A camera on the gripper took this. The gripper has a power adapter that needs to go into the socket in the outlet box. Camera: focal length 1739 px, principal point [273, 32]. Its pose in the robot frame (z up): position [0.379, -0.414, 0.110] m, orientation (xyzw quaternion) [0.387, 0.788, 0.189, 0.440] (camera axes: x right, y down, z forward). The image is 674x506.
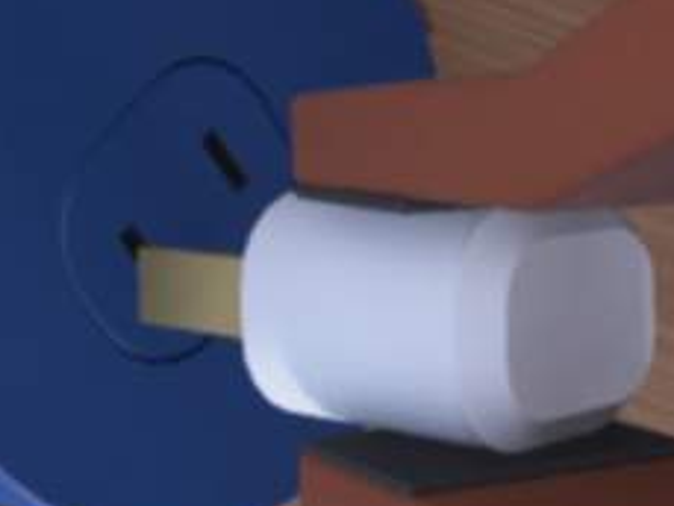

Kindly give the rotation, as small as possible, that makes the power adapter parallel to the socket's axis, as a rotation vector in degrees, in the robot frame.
[0, 0, 2]
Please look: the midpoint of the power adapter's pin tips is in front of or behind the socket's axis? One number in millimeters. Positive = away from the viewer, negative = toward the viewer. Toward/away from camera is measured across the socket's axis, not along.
-1.9
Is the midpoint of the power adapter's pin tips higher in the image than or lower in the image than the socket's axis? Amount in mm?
lower, 5.9 mm
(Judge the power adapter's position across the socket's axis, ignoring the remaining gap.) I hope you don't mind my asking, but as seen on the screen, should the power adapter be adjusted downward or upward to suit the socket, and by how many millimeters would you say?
Upward, 5.9 mm
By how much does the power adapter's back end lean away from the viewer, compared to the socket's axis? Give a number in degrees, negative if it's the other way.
+1
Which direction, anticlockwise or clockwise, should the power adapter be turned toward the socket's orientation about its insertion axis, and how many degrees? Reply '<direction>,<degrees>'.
anticlockwise,39
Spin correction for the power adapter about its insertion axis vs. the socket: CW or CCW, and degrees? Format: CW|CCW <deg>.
CCW 39
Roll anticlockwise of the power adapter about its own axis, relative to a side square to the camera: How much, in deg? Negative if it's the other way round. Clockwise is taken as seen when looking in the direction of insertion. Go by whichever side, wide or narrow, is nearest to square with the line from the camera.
+11
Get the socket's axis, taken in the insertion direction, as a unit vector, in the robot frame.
[0.85, -0.53, 0.00]
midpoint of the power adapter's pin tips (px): [199, 275]
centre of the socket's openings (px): [186, 208]
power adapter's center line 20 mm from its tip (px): [364, 295]
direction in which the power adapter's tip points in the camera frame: [-0.69, 0.02, 0.72]
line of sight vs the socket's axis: 40°
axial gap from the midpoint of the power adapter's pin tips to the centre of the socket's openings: 4.8 mm
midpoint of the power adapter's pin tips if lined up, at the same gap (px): [220, 209]
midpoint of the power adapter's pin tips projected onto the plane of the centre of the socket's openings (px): [164, 272]
